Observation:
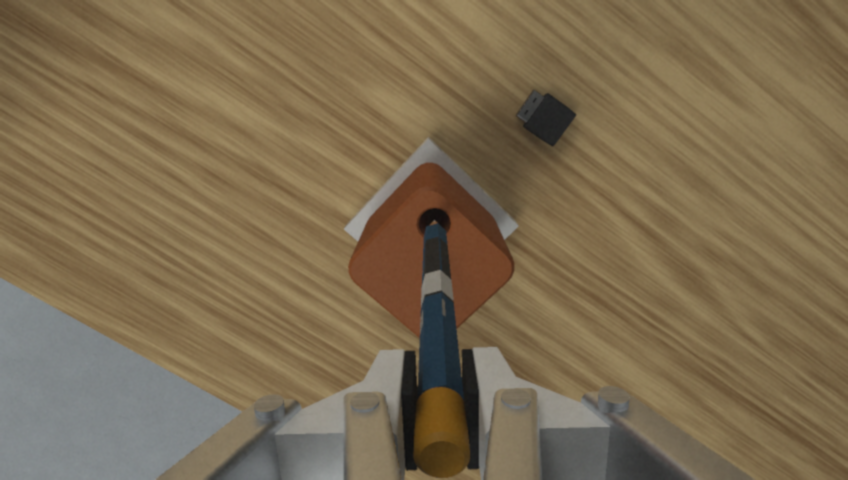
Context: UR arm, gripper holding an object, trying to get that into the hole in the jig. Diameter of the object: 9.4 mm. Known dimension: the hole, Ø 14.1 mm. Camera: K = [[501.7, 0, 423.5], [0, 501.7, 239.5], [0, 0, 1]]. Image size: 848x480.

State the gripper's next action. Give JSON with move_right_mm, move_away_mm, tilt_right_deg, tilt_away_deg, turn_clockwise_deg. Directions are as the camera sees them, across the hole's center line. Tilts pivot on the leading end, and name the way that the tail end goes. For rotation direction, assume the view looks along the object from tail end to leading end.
{"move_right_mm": 0.1, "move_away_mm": 1.2, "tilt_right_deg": 0, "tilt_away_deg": 0, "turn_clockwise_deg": 0}
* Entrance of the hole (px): (434, 224)
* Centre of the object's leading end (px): (434, 221)
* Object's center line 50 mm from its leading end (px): (435, 261)
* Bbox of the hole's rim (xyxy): [418, 208, 450, 239]
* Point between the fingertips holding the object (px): (439, 385)
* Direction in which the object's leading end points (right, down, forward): [0.01, -0.31, 0.95]
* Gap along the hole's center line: 0.01 cm
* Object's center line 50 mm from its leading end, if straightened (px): (435, 261)
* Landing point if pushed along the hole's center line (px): (434, 221)
